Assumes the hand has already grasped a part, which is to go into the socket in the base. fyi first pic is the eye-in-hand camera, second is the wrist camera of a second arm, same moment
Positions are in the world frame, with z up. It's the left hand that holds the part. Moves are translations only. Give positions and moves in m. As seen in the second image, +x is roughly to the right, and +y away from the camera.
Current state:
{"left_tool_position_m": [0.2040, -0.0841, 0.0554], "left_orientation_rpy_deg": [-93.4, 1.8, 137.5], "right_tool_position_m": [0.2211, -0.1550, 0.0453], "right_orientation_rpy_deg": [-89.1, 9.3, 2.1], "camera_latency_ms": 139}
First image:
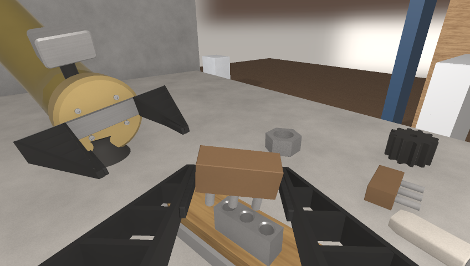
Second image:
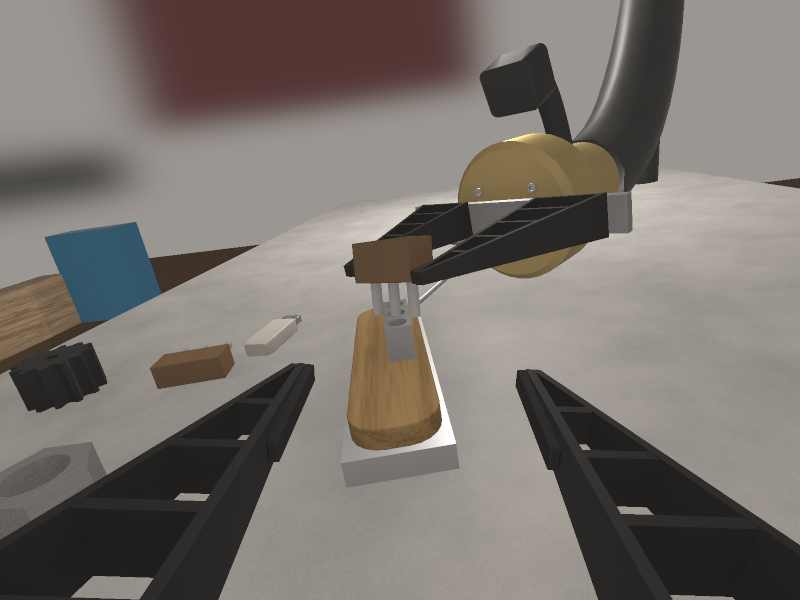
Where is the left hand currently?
[0.2040, -0.0841, 0.0554]
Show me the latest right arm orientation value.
[-89.1, 9.3, 2.1]
